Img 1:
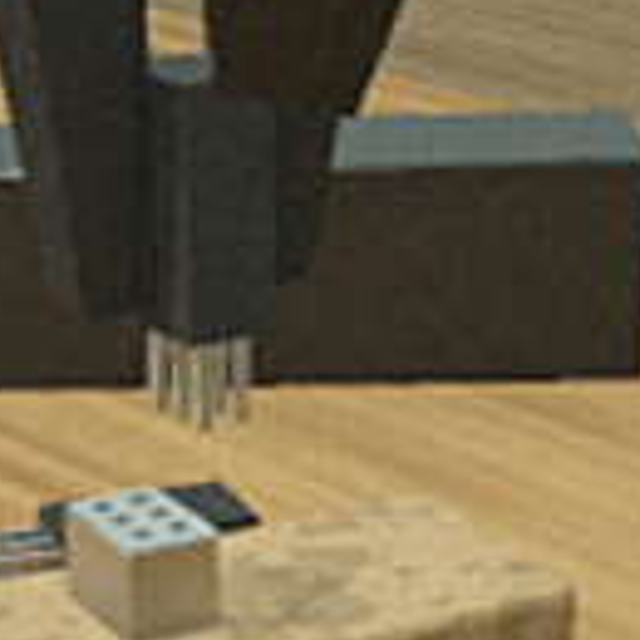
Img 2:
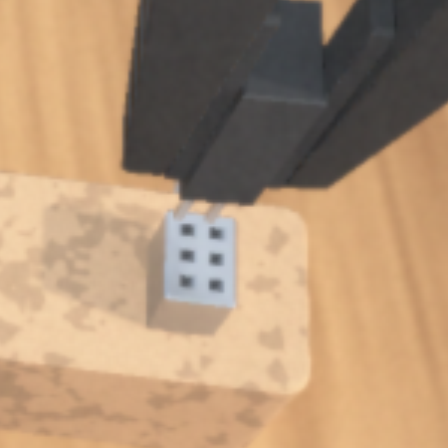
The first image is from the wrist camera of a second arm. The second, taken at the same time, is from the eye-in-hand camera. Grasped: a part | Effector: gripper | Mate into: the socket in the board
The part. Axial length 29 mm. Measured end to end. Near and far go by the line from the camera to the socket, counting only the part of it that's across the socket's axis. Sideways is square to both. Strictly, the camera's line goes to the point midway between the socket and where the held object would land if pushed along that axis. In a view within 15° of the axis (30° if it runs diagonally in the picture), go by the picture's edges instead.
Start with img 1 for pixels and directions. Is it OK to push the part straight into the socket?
No. Swing the part's upper end 3° closer to the camera, pivoting on its lower end. Turn it 2° clockwise, as seen from its upper end. Shift the part 4.9 mm left and 1.0 mm farther from the camera. Then push it straight in.
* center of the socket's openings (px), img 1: (141, 515)
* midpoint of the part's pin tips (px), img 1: (200, 416)
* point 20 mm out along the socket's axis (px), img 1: (139, 288)
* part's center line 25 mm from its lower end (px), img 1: (191, 116)
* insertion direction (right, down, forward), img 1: [0.04, 0.91, 0.41]
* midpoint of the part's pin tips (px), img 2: (192, 189)
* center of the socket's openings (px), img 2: (202, 256)
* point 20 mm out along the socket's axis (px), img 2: (258, 168)
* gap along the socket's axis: 9.2 mm
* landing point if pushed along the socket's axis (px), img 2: (170, 228)
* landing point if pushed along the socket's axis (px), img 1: (200, 519)
